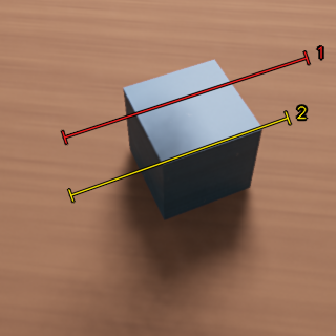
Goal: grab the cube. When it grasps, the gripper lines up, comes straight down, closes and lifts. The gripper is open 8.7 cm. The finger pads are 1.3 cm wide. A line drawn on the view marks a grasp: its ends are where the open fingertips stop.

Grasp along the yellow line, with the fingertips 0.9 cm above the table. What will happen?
It's held firmly, and lifts cleanly.
